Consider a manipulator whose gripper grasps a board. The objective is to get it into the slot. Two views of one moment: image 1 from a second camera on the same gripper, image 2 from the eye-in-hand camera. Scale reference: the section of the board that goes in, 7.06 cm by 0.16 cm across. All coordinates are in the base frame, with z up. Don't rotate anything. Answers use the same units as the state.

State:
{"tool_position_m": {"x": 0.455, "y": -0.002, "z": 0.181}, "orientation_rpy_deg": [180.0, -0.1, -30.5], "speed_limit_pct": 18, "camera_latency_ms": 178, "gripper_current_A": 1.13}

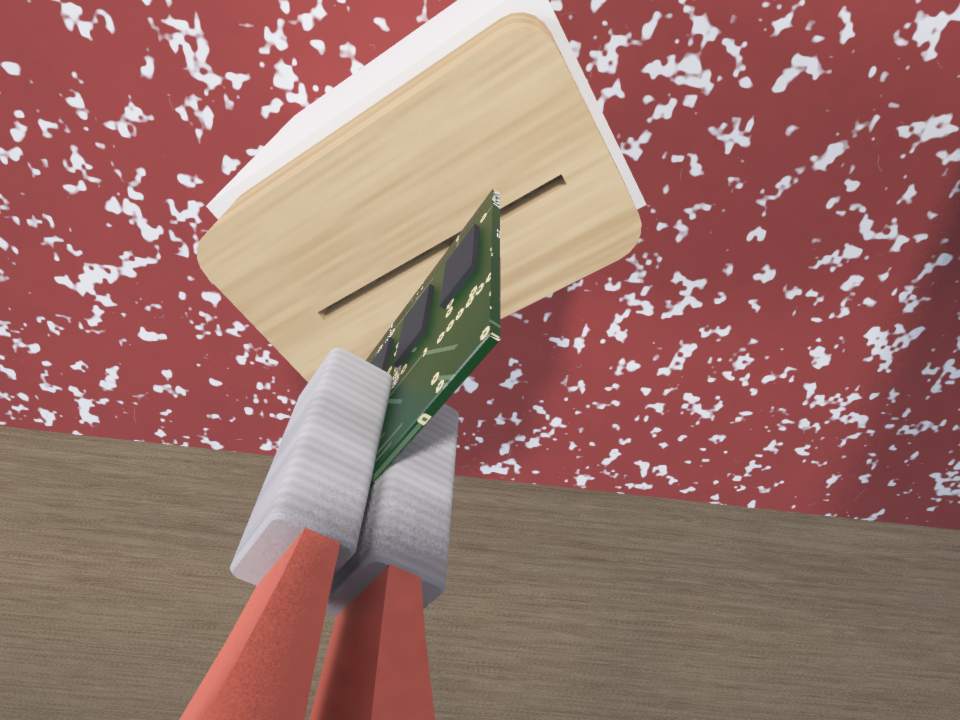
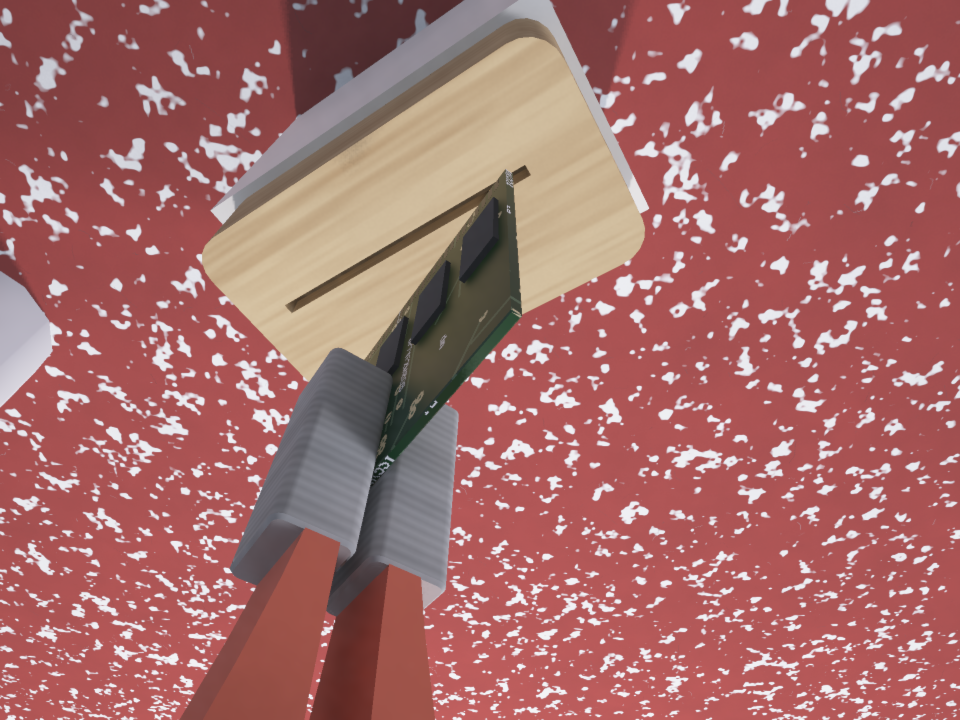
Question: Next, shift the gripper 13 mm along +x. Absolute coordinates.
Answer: {"x": 0.468, "y": -0.002, "z": 0.181}
